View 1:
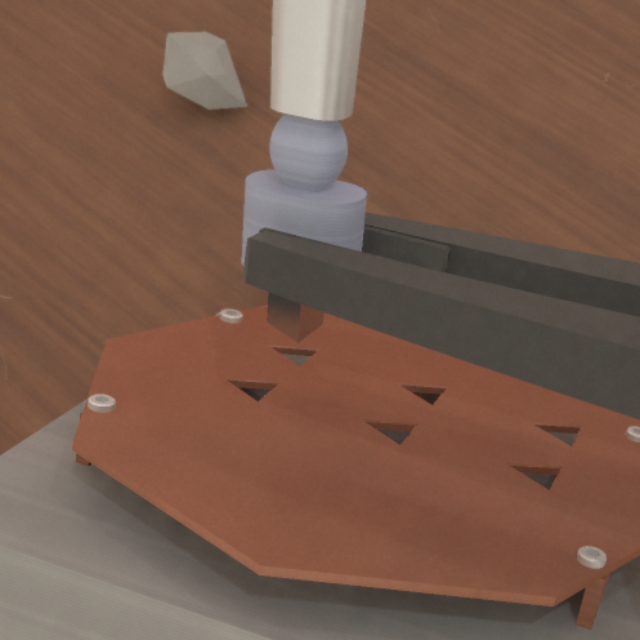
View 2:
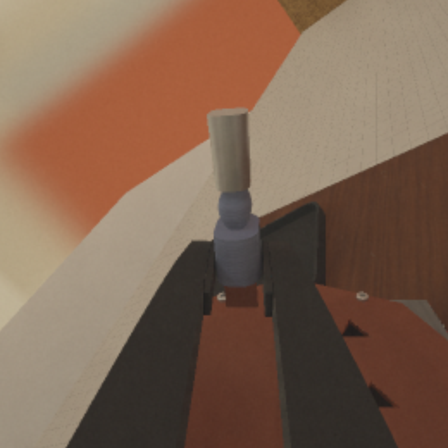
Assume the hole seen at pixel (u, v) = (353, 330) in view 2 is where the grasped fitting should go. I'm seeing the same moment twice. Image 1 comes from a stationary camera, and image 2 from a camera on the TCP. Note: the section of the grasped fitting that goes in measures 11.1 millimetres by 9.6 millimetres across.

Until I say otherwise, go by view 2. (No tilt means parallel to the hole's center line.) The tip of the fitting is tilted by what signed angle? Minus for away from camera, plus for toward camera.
+3°
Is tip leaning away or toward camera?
toward
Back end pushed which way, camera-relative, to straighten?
Toward the camera.
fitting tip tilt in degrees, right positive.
4
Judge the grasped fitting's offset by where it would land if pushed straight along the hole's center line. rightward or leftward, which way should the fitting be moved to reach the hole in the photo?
rightward
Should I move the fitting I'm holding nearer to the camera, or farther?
I should move it farther.
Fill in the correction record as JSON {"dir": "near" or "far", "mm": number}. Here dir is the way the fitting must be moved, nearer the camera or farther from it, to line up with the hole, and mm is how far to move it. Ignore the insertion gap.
{"dir": "far", "mm": 21}
